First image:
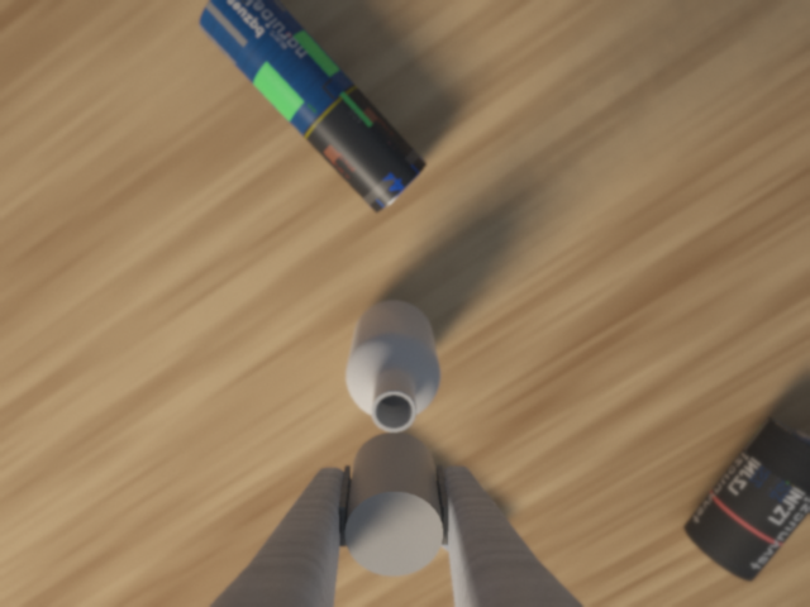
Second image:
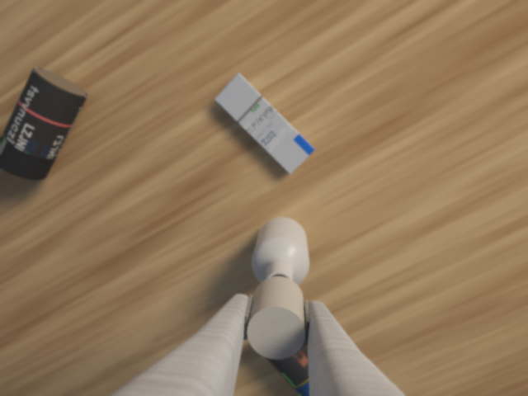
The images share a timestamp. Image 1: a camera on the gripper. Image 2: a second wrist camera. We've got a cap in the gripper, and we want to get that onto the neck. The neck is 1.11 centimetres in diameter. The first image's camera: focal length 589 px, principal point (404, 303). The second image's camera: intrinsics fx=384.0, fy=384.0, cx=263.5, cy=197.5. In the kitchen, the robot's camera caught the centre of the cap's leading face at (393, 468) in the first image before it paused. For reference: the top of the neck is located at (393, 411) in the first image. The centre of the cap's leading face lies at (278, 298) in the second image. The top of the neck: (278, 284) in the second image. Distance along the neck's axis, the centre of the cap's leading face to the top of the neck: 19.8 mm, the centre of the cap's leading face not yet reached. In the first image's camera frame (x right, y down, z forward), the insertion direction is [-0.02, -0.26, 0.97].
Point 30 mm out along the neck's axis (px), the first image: (394, 478)
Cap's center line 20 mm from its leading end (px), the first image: (394, 526)
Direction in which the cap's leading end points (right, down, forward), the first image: [-0.02, -0.26, 0.97]
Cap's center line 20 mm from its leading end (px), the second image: (276, 329)
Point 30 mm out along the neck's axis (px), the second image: (276, 323)
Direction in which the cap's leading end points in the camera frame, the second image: [0.07, -0.21, 0.98]
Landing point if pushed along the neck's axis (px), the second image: (280, 276)
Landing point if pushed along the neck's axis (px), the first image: (393, 425)

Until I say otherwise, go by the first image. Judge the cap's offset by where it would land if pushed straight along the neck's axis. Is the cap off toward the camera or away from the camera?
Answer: away from the camera
